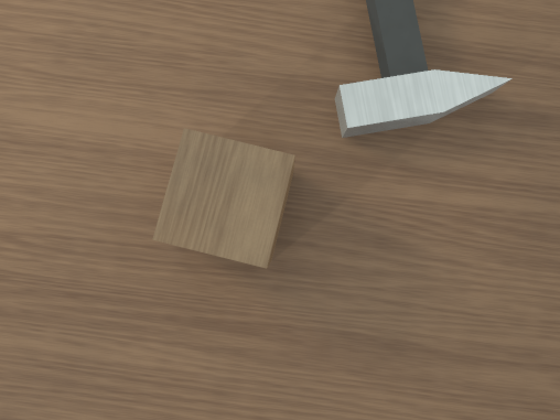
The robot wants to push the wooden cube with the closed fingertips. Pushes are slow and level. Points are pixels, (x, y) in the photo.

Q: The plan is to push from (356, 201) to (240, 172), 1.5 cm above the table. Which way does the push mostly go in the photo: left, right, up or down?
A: left

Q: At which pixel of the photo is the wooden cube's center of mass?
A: (232, 201)

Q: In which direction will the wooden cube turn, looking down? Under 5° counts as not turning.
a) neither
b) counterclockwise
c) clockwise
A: b
